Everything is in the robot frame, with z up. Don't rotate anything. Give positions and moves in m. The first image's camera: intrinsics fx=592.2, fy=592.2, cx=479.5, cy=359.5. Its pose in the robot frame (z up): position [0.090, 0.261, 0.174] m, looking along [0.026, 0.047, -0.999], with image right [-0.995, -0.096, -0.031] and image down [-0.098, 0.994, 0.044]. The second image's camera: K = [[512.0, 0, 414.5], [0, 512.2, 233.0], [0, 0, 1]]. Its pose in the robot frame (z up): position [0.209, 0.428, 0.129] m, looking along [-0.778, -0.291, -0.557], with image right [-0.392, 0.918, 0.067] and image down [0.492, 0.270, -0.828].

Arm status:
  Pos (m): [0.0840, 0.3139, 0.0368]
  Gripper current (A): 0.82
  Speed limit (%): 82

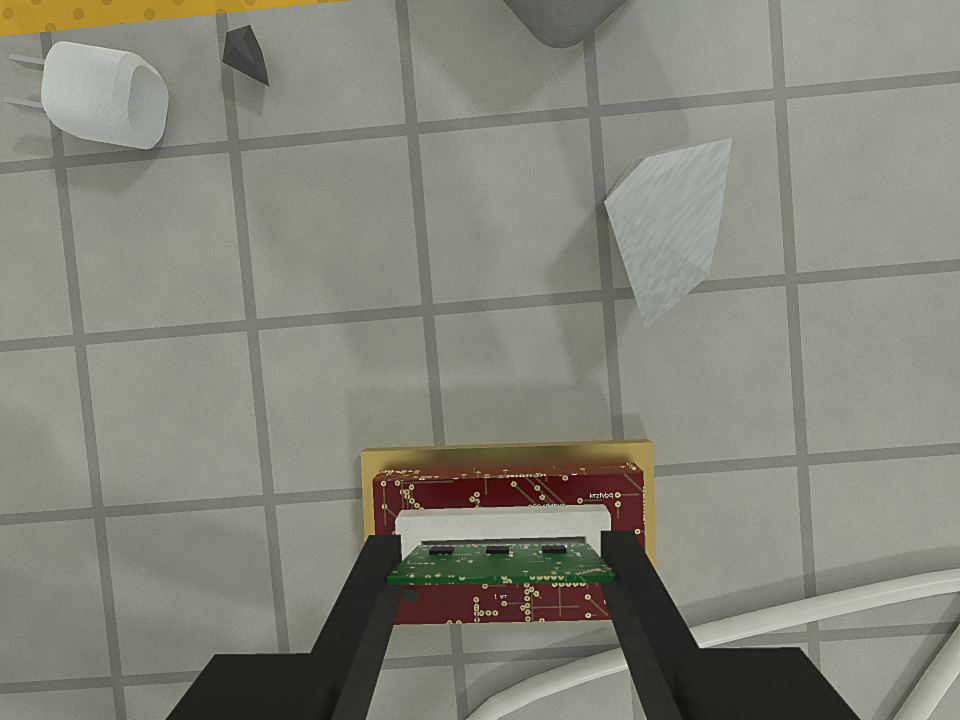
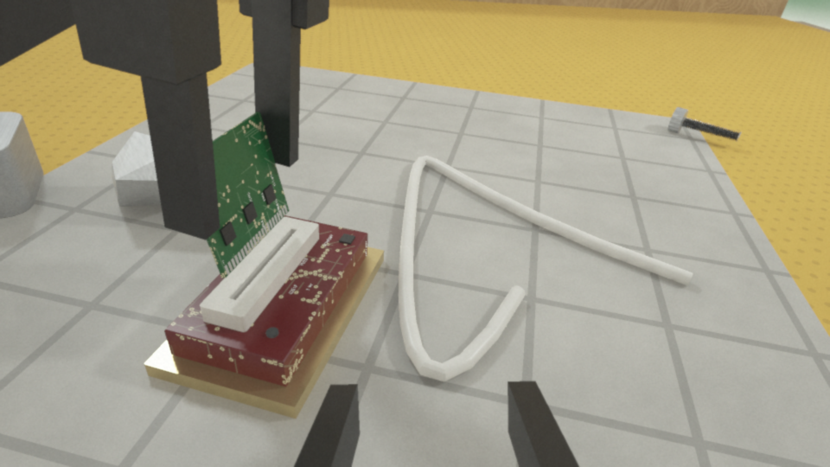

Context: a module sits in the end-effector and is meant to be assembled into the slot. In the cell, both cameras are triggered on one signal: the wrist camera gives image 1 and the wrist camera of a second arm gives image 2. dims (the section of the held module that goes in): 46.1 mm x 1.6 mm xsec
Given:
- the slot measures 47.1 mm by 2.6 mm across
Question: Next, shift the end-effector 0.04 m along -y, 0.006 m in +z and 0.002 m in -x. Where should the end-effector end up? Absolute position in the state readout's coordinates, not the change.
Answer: [0.0820, 0.2739, 0.0428]

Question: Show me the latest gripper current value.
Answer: 0.82 A
